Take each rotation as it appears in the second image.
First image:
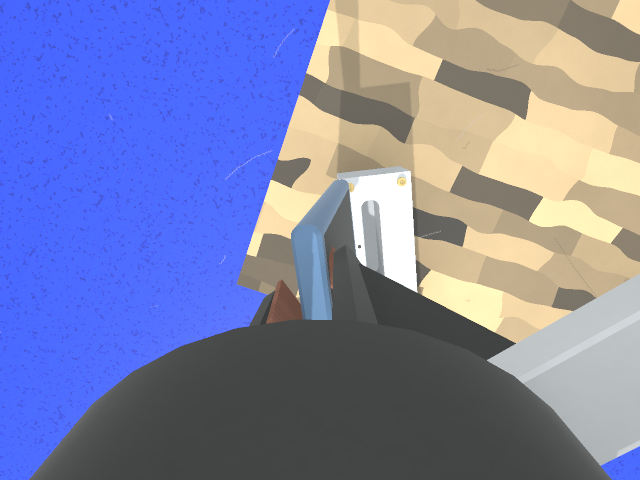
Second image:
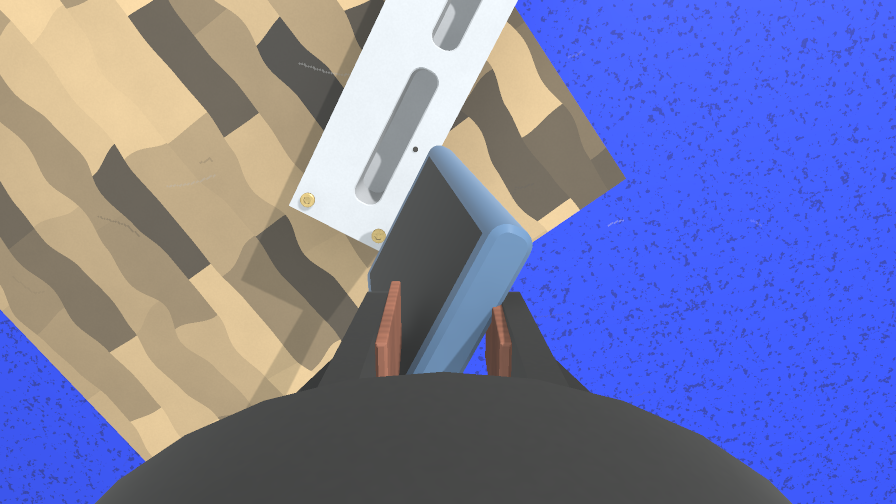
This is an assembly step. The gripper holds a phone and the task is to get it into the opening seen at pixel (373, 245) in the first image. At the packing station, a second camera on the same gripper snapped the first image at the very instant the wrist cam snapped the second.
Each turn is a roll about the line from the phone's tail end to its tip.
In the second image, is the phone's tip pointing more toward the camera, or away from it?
away
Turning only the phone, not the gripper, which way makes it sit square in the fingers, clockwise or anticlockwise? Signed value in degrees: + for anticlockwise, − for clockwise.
27
